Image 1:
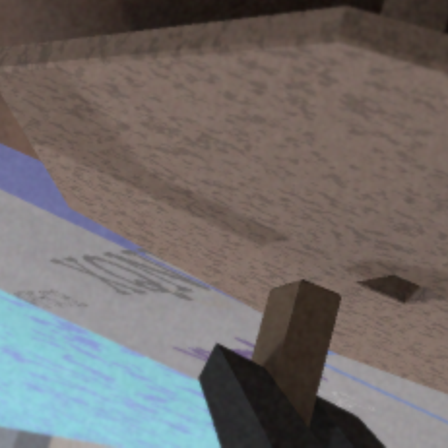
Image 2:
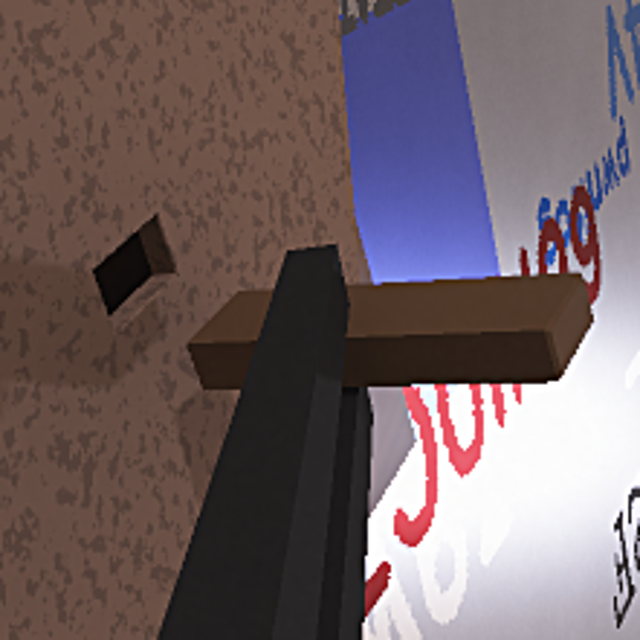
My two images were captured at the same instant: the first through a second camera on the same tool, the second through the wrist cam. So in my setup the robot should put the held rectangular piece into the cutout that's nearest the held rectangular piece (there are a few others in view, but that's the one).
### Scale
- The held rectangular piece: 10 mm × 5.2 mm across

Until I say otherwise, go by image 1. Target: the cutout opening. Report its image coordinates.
x=399, y=290

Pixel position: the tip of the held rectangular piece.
x=305, y=290

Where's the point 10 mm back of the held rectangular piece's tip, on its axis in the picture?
x=283, y=373

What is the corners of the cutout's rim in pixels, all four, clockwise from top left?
x=355, y=282, x=395, y=275, x=447, y=298, x=404, y=304

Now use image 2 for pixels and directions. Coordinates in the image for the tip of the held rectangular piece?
x=218, y=339

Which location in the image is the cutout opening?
x=137, y=272

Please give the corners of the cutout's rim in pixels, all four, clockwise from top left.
x=93, y=270, x=157, y=214, x=177, y=273, x=116, y=333

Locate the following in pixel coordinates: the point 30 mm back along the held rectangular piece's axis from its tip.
x=499, y=328

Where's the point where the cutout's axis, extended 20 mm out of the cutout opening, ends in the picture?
x=326, y=263

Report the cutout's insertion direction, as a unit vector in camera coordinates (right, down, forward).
[-0.92, 0.05, 0.38]

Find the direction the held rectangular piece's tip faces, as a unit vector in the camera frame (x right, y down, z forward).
[-0.90, 0.06, 0.43]

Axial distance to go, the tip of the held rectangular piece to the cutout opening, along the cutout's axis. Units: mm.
3.7 mm

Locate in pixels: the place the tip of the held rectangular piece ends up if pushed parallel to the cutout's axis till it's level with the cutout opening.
x=185, y=340

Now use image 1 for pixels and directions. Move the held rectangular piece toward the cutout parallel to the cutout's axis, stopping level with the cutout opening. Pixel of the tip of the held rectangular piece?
x=315, y=260

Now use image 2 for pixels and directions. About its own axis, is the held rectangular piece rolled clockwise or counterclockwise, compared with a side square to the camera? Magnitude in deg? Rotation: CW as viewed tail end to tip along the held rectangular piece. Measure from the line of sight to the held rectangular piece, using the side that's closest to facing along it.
Counterclockwise, 30°

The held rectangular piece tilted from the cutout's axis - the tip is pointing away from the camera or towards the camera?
Away

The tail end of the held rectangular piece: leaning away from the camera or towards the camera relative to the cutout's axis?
Towards

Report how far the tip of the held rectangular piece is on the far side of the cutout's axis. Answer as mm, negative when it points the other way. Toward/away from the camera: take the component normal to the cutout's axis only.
7.6

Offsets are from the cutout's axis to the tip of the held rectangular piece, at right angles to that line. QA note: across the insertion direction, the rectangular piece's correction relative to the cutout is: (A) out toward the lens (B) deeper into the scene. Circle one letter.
A

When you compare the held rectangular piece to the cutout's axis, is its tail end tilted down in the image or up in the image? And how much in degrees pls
Up, 1°

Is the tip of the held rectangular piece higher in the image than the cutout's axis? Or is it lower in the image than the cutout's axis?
Lower

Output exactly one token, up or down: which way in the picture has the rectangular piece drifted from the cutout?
down

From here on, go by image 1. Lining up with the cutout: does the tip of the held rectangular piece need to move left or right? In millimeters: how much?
Right, 10.1 mm

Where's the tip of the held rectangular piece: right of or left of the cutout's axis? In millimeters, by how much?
Left, 10.1 mm
